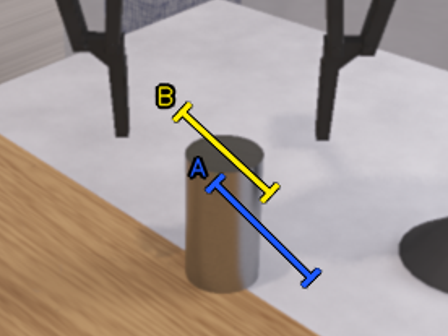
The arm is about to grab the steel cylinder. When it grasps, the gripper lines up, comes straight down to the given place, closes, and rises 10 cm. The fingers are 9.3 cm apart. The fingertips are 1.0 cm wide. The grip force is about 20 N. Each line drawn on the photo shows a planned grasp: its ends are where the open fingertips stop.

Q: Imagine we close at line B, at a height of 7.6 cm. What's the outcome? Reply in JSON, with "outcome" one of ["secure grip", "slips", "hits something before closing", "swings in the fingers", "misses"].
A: {"outcome": "misses"}
